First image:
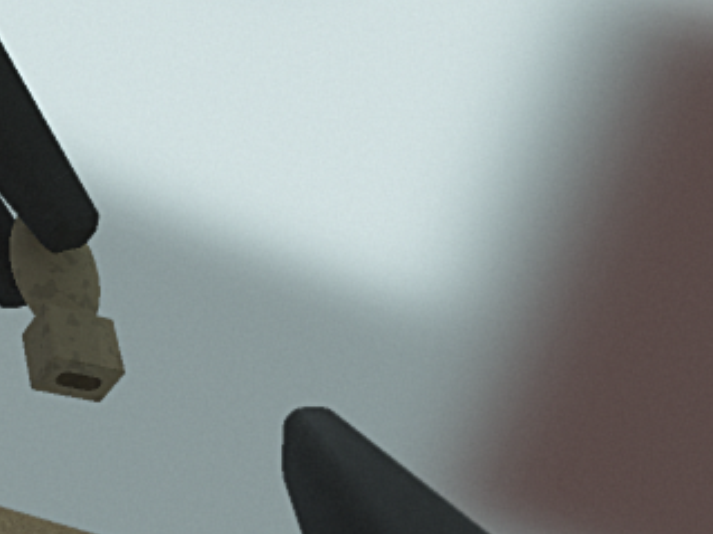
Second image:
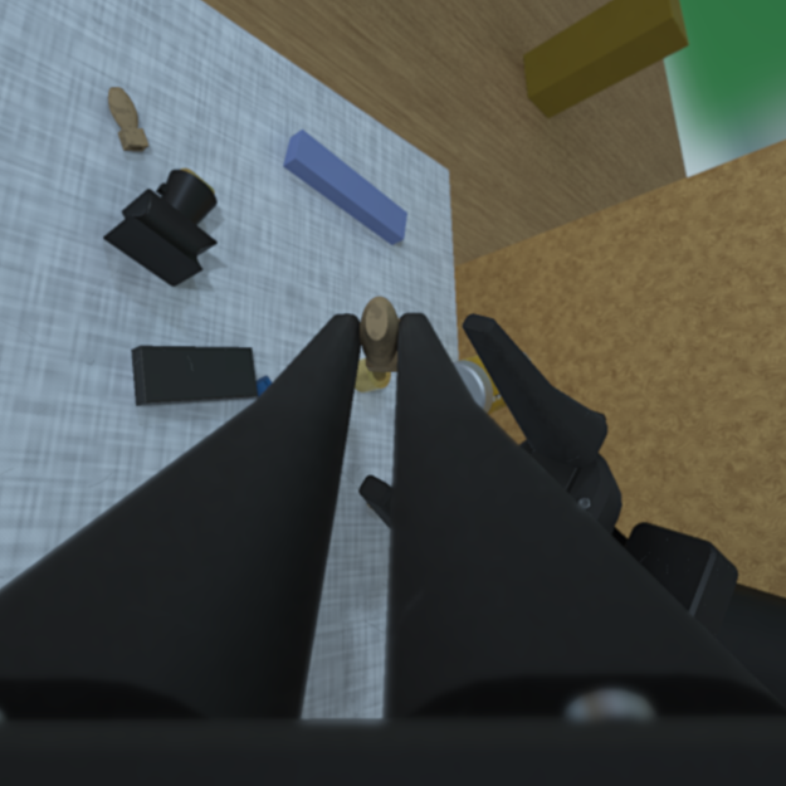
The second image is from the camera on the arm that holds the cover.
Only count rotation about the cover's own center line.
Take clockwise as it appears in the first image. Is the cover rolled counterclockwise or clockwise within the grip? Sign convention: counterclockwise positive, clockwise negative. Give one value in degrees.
2

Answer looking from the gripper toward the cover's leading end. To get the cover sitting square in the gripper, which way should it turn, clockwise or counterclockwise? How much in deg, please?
Counterclockwise, 2°

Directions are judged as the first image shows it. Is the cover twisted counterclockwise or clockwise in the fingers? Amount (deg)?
Counterclockwise, 2°
